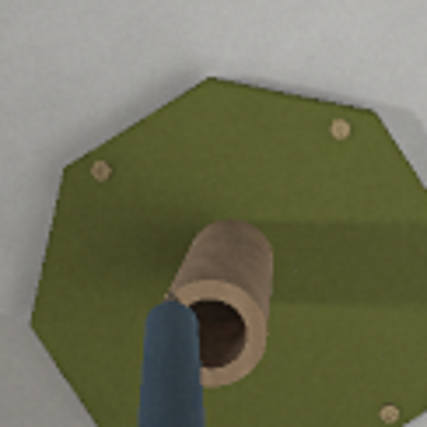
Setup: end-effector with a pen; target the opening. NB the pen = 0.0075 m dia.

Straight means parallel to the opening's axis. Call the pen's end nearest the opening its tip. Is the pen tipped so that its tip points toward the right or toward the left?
Its tip points toward the left.
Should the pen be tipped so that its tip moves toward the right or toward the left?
Its tip should move toward the right.
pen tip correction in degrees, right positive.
6
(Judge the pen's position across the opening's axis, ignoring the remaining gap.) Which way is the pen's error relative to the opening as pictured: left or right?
Left
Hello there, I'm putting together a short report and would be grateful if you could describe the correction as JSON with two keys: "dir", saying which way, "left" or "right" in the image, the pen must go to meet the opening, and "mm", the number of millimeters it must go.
{"dir": "right", "mm": 5}
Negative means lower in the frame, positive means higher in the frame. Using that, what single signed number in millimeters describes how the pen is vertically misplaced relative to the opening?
+12 mm
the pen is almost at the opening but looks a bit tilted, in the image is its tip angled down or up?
its tip is angled up.
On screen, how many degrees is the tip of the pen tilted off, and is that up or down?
4°, up
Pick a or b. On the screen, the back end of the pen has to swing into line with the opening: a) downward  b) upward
b
